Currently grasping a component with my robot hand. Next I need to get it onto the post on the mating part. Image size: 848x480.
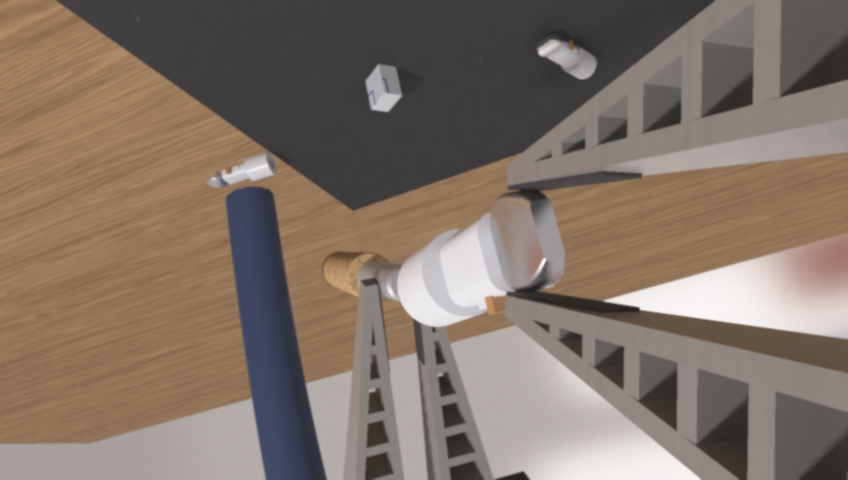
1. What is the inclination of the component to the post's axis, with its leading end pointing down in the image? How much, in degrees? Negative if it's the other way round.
13
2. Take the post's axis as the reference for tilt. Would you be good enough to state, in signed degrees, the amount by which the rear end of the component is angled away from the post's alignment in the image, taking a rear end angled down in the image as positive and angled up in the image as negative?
-13°
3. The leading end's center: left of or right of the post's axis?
Right
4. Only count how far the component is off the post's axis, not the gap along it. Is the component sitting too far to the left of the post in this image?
No
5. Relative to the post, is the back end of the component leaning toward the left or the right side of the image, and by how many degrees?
Toward the right side, 4 degrees
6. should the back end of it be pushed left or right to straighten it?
left
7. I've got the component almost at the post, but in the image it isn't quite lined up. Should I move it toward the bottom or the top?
bottom
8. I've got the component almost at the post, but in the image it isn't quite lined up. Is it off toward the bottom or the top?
top
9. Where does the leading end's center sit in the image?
(435, 286)
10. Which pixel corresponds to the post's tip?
(405, 283)
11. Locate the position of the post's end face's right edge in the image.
(421, 283)
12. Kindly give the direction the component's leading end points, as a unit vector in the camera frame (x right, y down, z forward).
[-0.31, 0.23, 0.92]
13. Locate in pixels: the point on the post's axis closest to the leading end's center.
(430, 288)
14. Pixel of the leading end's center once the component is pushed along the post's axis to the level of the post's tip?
(410, 281)
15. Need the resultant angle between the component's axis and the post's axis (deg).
13
